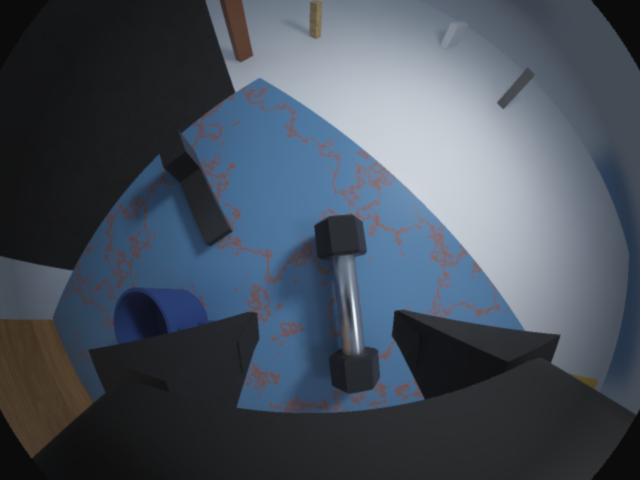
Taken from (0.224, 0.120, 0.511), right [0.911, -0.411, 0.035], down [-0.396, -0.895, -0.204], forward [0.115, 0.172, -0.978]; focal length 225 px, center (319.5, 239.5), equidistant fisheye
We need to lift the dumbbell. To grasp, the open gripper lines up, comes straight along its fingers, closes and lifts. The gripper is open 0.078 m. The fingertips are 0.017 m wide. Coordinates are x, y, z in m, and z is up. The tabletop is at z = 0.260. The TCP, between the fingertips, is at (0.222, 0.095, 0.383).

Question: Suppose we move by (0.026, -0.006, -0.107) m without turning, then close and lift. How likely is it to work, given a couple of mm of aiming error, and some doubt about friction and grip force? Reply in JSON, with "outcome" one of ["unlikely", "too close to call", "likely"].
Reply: {"outcome": "likely"}
